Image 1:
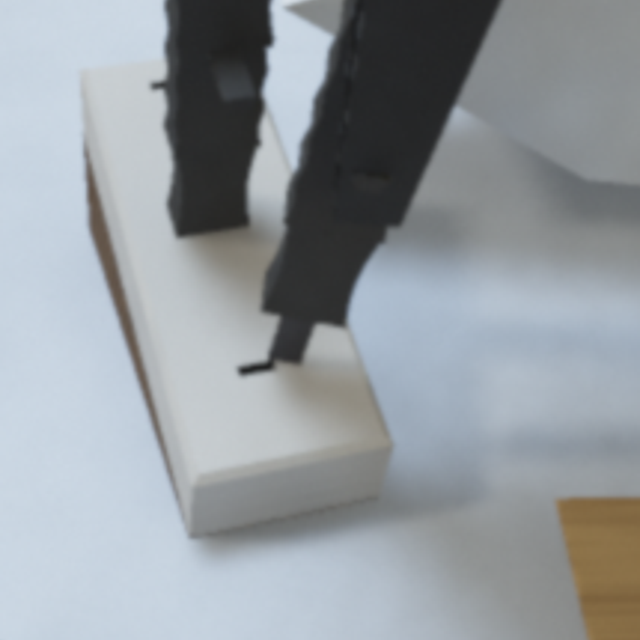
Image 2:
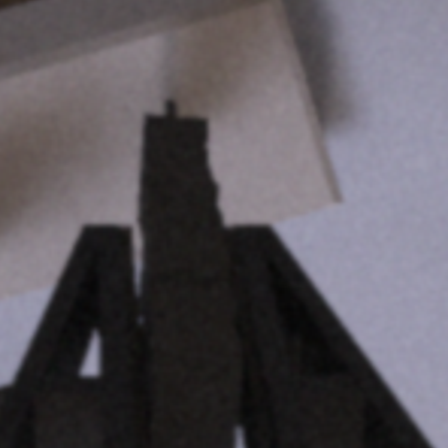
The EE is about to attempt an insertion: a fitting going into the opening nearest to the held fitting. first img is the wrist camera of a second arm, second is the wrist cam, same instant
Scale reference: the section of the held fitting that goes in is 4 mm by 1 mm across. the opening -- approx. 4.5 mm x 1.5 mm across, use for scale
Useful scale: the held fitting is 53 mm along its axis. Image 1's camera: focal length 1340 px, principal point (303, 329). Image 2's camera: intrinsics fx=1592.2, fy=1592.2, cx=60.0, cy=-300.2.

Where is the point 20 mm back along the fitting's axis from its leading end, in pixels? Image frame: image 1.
(322, 250)
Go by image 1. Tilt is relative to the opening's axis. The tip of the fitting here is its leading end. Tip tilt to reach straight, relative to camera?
3° away from the camera.
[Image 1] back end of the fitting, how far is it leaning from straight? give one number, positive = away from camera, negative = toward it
+3°
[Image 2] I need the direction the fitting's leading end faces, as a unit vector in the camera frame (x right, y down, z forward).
[0.04, -0.12, 0.99]
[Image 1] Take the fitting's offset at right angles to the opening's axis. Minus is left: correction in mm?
-3.1 mm
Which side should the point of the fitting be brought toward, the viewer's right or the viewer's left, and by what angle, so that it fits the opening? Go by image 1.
The viewer's right, 7°
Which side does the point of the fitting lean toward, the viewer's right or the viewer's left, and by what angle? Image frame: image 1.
The viewer's left, 7°
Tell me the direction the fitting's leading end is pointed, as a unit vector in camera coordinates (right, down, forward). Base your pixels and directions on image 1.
[-0.21, 0.59, 0.78]
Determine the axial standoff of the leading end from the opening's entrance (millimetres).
0.4 mm
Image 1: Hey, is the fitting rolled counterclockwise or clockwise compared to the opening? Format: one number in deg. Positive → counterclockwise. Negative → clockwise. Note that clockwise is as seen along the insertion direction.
-21
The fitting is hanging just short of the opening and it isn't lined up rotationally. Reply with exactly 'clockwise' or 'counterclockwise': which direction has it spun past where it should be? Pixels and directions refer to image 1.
clockwise
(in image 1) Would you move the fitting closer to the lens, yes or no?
Yes
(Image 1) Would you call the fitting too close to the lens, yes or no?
No
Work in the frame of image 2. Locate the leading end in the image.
(169, 120)
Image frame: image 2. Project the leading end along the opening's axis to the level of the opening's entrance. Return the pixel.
(169, 118)
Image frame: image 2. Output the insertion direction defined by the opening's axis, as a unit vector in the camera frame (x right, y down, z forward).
[0.00, -0.24, 0.97]
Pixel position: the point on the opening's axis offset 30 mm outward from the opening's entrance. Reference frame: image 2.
(211, 350)
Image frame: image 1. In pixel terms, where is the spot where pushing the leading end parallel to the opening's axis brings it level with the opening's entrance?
(284, 361)
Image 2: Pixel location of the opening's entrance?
(182, 148)
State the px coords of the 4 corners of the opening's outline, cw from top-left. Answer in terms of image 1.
(236, 366), (273, 359), (276, 370), (239, 377)
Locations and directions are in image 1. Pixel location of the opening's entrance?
(256, 368)
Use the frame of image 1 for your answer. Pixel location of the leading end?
(284, 359)
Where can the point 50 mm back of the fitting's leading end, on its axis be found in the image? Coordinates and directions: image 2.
(190, 421)
